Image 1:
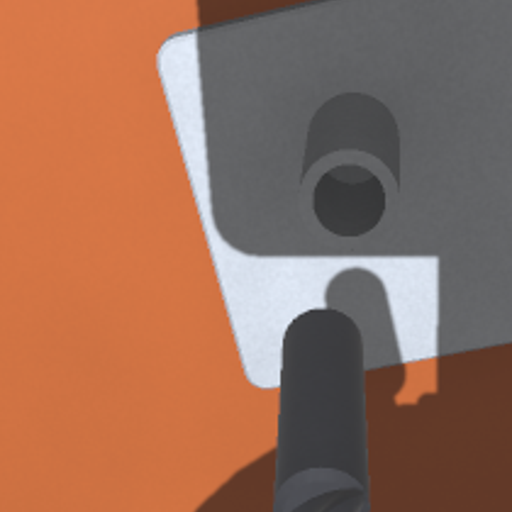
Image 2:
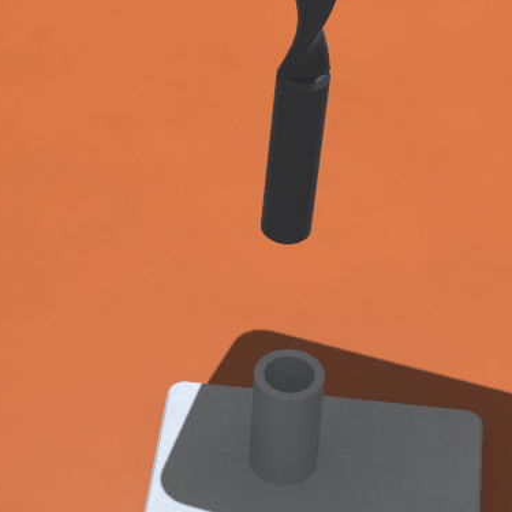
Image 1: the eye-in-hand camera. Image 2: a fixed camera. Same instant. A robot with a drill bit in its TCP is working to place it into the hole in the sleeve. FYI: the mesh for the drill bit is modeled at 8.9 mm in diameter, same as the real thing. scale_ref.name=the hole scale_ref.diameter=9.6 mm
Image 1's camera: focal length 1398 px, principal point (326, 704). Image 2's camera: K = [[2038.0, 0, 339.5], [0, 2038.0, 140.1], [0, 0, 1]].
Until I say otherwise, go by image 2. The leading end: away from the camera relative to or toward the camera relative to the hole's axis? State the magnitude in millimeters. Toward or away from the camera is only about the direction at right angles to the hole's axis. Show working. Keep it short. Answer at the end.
Image 2: leading end at (285, 230), hole at (289, 374)
Image 1: leading end at (322, 342), hole at (349, 201)
Let g be the gap along the axis, d the offset away from image 2's camera, and s the offset to the right in image 2
s ≈ -2.5 mm
In image 2 it looks 24.9 mm out along the axis: 0.7 g + 0.72 d = 24.9
In image 1 it looks 15.0 mm out along the axis: 0.35 g - 0.89 d - 0.3 s = 15.0
Solving: g = 37.1 mm, d = -1.4 mm
Final answer: toward, 1.4 mm
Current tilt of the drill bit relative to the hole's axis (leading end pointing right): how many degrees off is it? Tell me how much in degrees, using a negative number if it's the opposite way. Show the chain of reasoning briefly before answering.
Leading end at (285, 230)
30 mm back along its center line: (300, 97)
If it were straight, that would be at (294, 95)
The difference has a component of 6.5 px right
At about 6.03 px/mm, that's 6.5 / 6.03 = 1.1 mm
Its back end leans asin(1.1 / 30) = 2° that way, so its leading end points left
Final answer: -2
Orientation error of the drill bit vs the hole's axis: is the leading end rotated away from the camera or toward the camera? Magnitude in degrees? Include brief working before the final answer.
If it were straight, the drill bit would be seen about 48° from end-on
It's seen about 48° from end-on
Its back end leans 48 - 48 = 0°
Final answer: 0 degrees
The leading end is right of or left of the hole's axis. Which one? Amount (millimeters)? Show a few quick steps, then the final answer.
Leading end at (285, 230), hole at (289, 374)
Gap along the axis ≈ 37.2 mm
Pushed straight in, it lands at (275, 379)
Its miss has a component of 13.4 px left
Scale that way ≈ 5.35 px/mm
Offset = 13.4 / 5.35 = 2.5 mm
Final answer: left, 2.5 mm
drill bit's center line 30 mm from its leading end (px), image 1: (321, 482)
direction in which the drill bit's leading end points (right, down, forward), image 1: [0.00, -0.64, 0.77]
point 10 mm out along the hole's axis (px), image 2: (292, 336)
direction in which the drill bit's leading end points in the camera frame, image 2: [-0.10, 0.76, 0.64]
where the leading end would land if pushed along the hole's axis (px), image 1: (333, 216)
